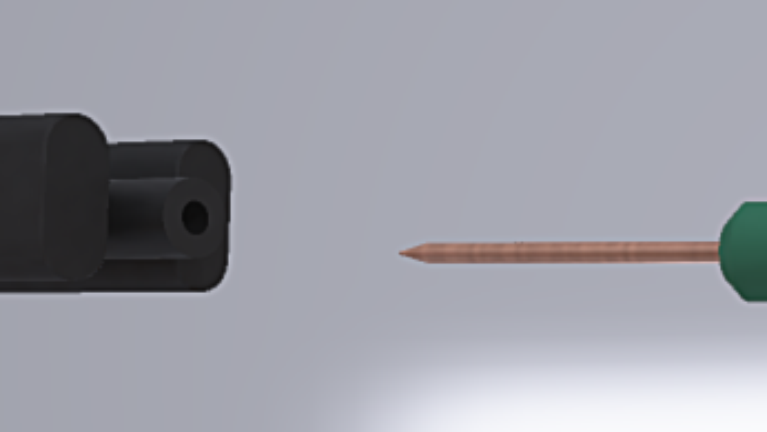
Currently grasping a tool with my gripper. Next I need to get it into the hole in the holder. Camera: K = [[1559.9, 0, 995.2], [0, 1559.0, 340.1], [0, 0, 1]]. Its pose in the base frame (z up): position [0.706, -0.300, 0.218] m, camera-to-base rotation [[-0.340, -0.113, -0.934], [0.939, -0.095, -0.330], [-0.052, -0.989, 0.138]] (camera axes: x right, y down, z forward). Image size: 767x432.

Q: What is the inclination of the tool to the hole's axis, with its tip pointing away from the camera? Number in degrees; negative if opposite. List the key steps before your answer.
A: Tip at [399, 253]
30 mm back along its center line: [661, 252]
If it were straight, that would be at [648, 250]
The difference has a component of 14.5 px farther from the camera
At about 4.89 px/mm, that's 14.5 / 4.89 = 3.0 mm
Its back end leans asin(3.0 / 30) = 6° that way, so its tip points closer to the camera
Answer: -6
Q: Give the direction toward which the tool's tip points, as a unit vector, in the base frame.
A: [0.15, -0.99, 0.09]
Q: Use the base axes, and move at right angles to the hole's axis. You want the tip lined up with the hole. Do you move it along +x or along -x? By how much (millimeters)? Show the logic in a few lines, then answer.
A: Move down in the image ≈ -4.3 mm, along [-0.19, -0.10, -0.98]
Move farther from the camera ≈ 0.5 mm, along [-0.98, -0.03, 0.19]
x: -4.3 × -0.19 + 0.5 × -0.98 = 0.3 mm
Answer: +x, 0.3 mm
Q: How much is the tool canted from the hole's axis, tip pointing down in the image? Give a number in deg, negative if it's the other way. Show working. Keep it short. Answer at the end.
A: Tip at [399, 253]
30 mm back along its center line: [661, 252]
If it were straight, that would be at [648, 250]
The difference has a component of 2.9 px down in the image
At about 9.74 px/mm, that's 2.9 / 9.74 = 0.3 mm
Its back end leans asin(0.3 / 30) = 1° that way, so its tip points up in the image
Answer: -1
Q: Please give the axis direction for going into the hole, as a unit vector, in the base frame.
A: [0.05, -0.99, 0.10]
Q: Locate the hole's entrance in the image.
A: [195, 217]
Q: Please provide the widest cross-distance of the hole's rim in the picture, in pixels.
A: 35 px
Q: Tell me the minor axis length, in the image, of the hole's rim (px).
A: 27 px
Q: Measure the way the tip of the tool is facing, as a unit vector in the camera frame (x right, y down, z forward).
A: [-0.98, -0.01, 0.20]
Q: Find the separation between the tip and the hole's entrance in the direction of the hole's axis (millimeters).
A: 27.5 mm
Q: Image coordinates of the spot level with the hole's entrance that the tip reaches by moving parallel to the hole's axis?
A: [193, 255]
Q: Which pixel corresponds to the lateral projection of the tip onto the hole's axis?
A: [401, 213]
